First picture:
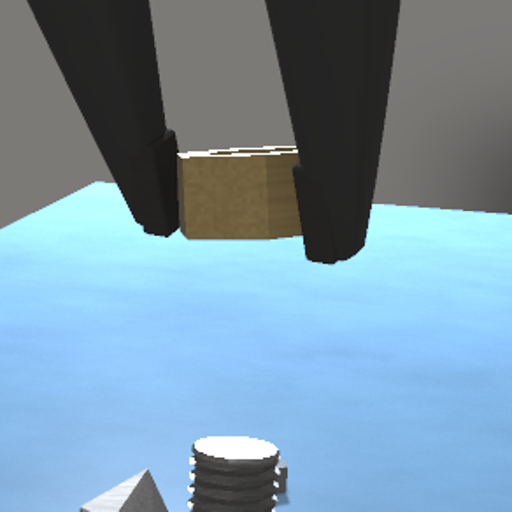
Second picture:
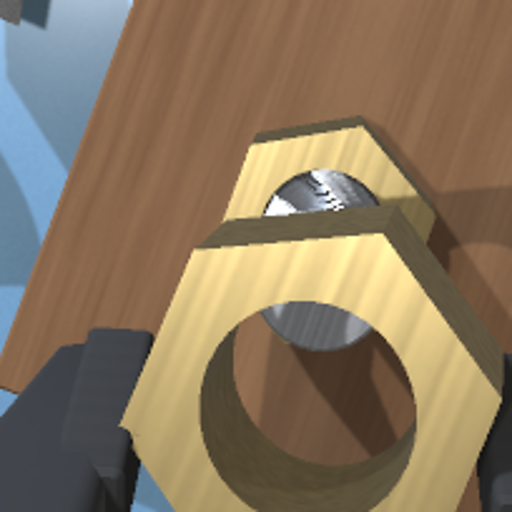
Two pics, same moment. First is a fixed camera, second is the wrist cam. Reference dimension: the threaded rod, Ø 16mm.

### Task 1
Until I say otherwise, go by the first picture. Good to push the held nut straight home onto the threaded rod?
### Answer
No. Tilt the held nut's rear end 6° right and 3° closer to the camera, pivoting on its leading end. Shift the held nut 1.5 mm left and 0.7 mm closer to the camera. Then guide it straight on.
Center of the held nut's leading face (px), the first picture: [258, 232]
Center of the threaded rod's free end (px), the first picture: [235, 447]
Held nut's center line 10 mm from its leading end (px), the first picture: [255, 172]
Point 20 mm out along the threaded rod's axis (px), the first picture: [243, 334]
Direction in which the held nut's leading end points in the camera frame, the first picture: [0.05, 0.99, 0.16]
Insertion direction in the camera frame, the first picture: [-0.05, 0.97, 0.23]
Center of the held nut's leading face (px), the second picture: [329, 363]
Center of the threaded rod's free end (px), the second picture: [321, 281]
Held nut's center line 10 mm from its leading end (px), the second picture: [313, 399]
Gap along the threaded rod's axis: 37.6 mm
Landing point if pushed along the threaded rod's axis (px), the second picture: [330, 269]
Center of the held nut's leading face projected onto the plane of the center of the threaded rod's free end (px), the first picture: [244, 446]
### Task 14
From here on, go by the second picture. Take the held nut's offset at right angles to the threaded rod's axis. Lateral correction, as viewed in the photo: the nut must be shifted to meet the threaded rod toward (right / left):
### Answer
Left
